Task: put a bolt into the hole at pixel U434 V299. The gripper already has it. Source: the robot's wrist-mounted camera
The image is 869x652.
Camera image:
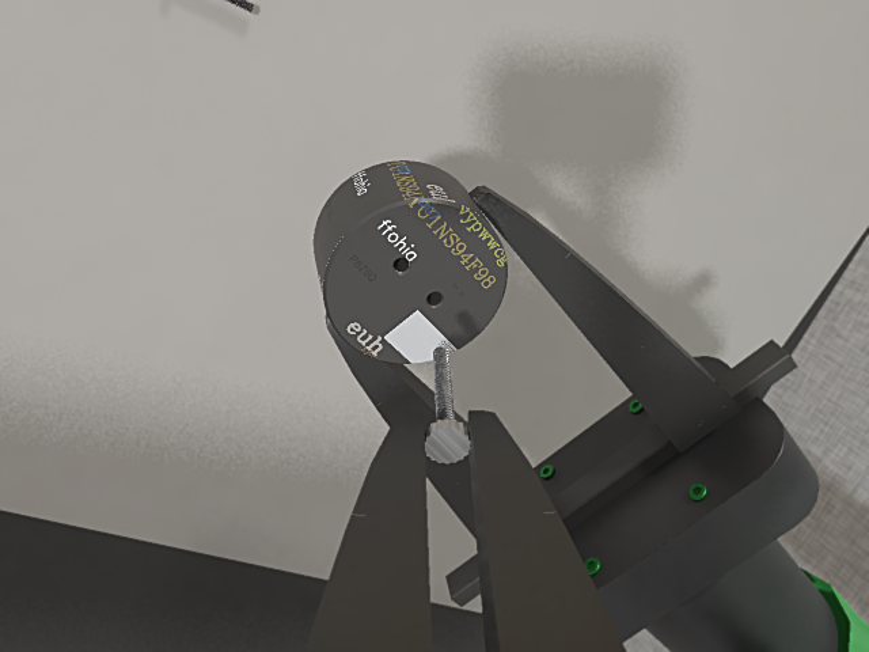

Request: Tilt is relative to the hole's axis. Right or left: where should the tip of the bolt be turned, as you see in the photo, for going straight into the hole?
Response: left
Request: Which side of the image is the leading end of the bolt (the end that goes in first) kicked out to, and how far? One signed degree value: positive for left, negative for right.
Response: -11°
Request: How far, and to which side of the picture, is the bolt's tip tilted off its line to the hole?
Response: 11° to the right
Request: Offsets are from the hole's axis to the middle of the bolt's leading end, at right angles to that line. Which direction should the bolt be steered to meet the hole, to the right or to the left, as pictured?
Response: It should be steered to the right.
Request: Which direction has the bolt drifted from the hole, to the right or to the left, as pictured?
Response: It has drifted to the left.
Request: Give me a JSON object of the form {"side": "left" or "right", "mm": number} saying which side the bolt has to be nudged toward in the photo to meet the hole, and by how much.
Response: {"side": "right", "mm": 3}
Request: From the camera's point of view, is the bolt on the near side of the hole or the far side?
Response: The near side.
